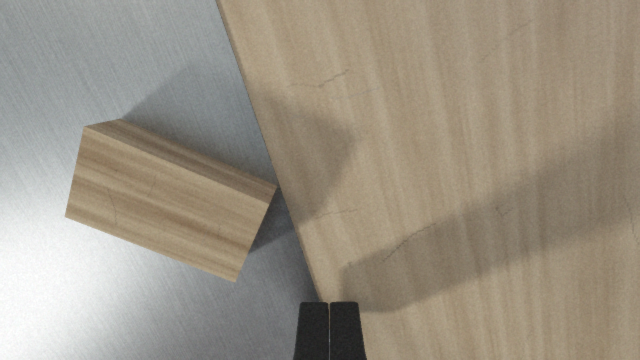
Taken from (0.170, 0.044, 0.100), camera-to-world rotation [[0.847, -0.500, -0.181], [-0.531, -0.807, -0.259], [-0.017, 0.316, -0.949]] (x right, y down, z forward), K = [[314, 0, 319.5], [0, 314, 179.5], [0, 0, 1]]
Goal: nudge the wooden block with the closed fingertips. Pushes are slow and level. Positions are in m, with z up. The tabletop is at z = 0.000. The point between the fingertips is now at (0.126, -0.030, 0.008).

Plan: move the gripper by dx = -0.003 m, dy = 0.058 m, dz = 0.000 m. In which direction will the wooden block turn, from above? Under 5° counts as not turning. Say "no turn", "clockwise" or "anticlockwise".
anticlockwise
